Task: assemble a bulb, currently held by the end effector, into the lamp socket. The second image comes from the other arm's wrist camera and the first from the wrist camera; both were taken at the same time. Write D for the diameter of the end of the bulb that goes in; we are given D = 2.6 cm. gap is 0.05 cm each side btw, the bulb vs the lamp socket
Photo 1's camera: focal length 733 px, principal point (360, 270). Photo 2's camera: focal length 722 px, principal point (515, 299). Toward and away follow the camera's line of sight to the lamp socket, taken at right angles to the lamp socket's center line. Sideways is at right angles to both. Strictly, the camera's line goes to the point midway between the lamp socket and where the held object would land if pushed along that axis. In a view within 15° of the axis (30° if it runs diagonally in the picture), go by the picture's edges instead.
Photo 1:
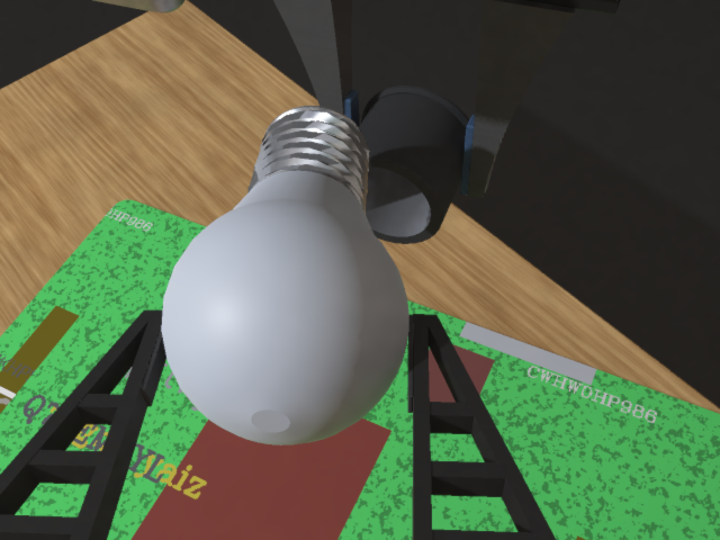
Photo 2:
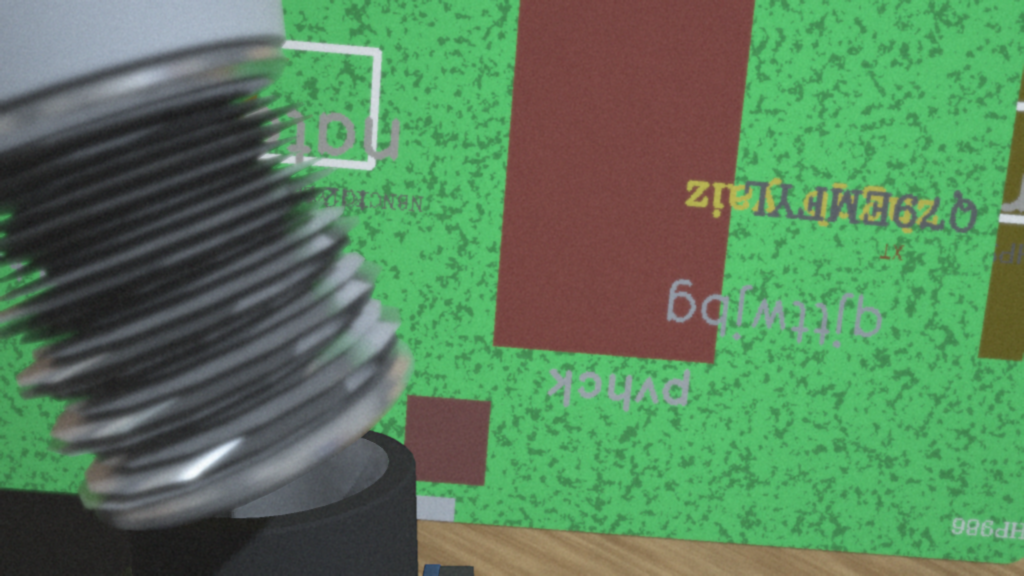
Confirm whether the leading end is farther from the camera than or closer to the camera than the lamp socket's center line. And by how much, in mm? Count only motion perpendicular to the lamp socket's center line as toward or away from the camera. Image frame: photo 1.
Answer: 24.3 mm closer
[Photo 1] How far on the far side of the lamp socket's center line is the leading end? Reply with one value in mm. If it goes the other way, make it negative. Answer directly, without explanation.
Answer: -24.3
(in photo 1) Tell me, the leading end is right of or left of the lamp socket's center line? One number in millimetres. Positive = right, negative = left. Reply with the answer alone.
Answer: -22.0
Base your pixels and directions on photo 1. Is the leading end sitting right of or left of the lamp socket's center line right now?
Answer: left
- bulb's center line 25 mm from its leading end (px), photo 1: (304, 217)
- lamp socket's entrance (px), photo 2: (278, 468)
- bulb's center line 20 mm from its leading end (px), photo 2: (144, 186)
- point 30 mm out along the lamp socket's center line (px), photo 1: (342, 284)
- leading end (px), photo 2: (267, 428)
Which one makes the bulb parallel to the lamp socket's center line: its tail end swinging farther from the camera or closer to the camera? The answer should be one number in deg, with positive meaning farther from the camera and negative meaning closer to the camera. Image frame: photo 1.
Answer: 16.1
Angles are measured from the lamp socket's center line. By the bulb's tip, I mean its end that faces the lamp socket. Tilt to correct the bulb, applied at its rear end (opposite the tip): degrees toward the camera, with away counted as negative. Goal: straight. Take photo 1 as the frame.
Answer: -16.1°
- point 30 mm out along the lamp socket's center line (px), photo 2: (265, 225)
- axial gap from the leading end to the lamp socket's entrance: 16.2 mm
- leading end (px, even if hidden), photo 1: (315, 150)
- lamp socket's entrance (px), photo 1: (384, 203)
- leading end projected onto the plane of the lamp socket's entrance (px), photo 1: (342, 107)
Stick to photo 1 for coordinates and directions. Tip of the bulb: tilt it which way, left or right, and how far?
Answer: 14.1° to the right
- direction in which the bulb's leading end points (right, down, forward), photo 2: [0.33, 0.90, 0.29]
